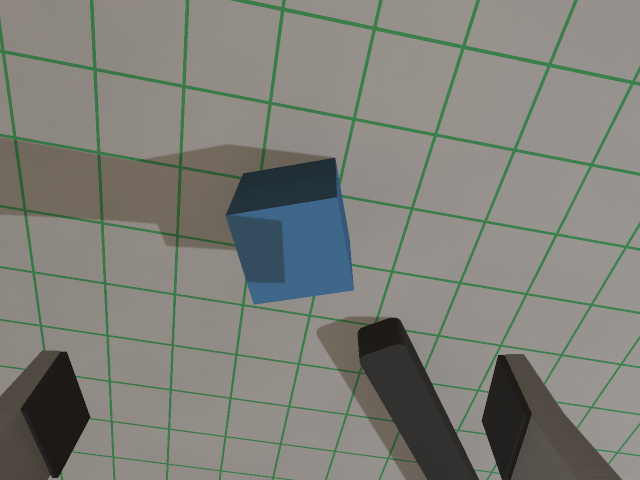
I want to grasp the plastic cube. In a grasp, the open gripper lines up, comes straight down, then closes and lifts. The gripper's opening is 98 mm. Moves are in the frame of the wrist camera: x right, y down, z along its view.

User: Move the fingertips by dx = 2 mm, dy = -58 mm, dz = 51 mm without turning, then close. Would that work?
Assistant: Yes

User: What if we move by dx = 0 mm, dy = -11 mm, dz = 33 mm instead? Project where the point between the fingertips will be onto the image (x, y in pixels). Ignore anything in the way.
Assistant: (291, 319)
